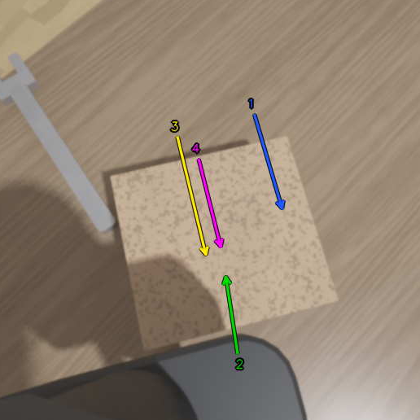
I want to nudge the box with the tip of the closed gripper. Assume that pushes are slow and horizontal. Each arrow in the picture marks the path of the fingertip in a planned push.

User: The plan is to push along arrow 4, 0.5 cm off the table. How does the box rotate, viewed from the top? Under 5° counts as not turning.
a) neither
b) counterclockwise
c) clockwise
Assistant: a
